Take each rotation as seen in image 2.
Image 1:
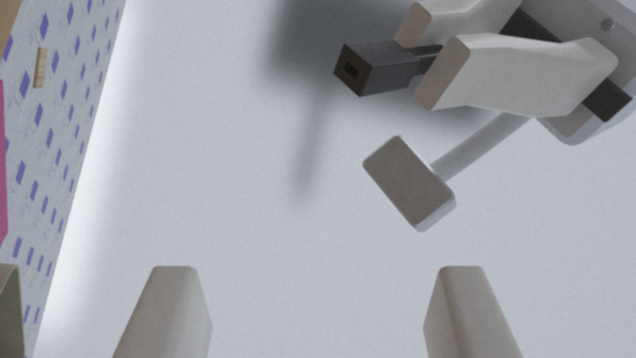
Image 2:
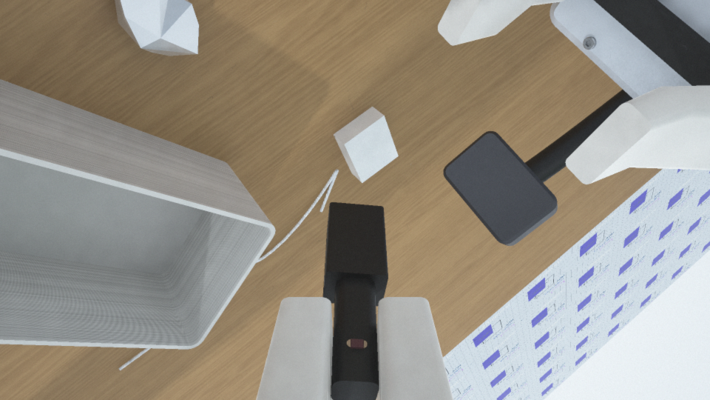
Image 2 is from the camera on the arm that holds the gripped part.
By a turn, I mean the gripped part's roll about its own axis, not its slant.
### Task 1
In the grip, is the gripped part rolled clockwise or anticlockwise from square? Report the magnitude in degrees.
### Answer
Clockwise, 6°
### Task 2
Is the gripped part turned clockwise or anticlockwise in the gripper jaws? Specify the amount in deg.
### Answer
Clockwise, 6°
